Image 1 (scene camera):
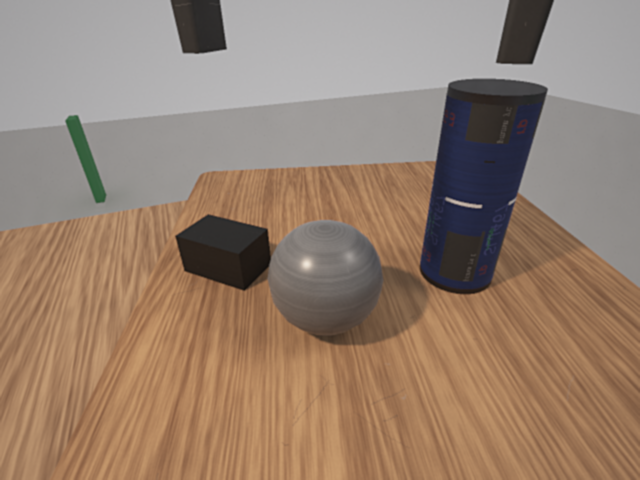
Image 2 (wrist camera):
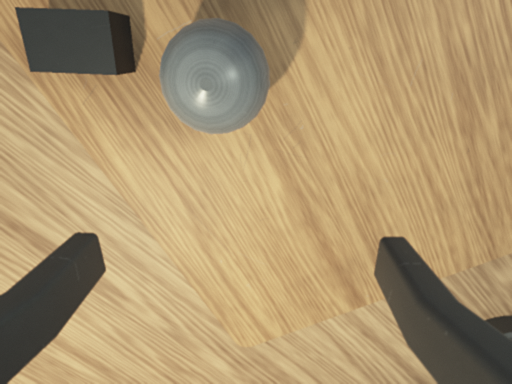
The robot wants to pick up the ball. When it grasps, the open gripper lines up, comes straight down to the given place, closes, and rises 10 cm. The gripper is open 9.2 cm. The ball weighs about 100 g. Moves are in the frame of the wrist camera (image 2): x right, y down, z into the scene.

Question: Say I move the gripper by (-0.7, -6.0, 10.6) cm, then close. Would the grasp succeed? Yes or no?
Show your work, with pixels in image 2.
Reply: Open fingertips: (167, 134) and (304, 134)
Their height above the table: 4.1 cm
Way in: clear.
The fingers overlap it by 1.7 cm from their tips.
They only catch its edge, so the first finger pushes it aside.
Answer: No

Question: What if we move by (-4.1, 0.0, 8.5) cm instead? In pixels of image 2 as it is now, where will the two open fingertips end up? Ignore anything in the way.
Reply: (102, 226) and (253, 228)

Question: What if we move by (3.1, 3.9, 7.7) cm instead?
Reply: (220, 294) and (380, 297)

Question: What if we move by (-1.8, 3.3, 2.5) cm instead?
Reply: (89, 319) and (309, 325)

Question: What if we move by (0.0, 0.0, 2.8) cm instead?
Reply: (134, 240) and (351, 244)
